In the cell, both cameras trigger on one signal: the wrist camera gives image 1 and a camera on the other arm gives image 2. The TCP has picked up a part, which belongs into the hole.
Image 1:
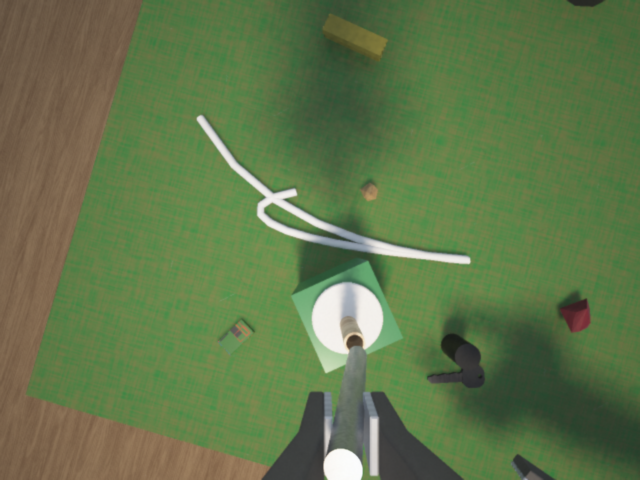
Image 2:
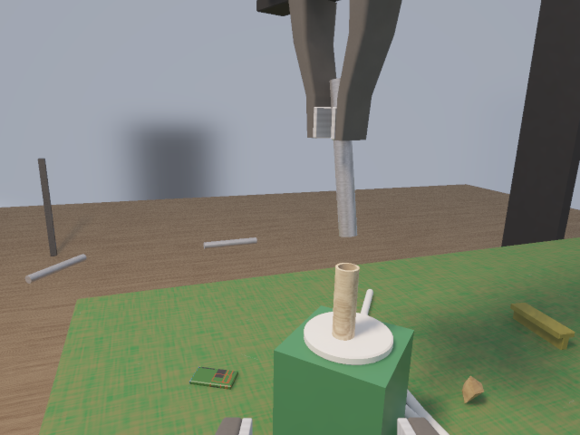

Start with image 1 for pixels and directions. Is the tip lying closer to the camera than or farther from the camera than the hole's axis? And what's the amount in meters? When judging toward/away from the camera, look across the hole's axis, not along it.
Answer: 0.000 m
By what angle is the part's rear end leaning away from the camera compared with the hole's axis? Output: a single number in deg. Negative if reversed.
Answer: -3
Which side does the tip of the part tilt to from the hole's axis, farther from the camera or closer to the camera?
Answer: Farther
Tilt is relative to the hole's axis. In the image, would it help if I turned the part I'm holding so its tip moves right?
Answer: No
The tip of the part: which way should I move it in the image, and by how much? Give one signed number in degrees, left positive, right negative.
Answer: 9°
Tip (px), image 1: (357, 355)
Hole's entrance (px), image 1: (354, 343)
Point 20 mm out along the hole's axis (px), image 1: (359, 357)
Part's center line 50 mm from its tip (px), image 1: (350, 410)
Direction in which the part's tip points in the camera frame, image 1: [0.16, 0.01, 0.99]
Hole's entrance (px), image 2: (347, 267)
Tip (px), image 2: (348, 235)
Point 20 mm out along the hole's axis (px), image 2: (349, 229)
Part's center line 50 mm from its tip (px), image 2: (342, 133)
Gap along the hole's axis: 0.017 m
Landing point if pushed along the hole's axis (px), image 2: (346, 266)
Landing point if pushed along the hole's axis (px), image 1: (353, 343)
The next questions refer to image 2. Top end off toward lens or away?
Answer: away
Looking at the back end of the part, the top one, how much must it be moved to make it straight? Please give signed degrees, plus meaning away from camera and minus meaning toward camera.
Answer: -7°
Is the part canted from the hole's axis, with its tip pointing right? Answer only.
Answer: Yes
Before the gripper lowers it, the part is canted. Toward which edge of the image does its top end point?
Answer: Left
